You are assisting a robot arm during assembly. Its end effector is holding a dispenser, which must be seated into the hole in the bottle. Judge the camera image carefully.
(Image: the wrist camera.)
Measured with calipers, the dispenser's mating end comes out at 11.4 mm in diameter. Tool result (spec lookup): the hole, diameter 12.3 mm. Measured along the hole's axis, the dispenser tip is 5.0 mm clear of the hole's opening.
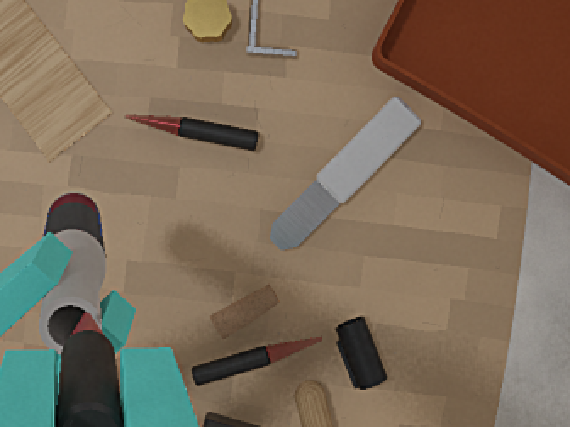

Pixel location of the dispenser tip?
(87, 316)
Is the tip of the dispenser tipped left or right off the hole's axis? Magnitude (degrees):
0°
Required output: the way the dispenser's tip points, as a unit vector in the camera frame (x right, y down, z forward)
[0.00, -0.21, 0.98]
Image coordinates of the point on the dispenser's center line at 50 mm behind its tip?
(88, 378)
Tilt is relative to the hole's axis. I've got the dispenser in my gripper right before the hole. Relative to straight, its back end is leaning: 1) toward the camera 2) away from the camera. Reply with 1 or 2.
1
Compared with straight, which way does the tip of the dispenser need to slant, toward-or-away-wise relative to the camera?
Toward the camera
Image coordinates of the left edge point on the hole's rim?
(47, 326)
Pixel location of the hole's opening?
(70, 326)
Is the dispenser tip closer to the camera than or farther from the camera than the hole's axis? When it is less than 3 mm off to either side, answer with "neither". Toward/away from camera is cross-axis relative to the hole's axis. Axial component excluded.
Closer
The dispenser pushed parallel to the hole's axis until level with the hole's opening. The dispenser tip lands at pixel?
(87, 311)
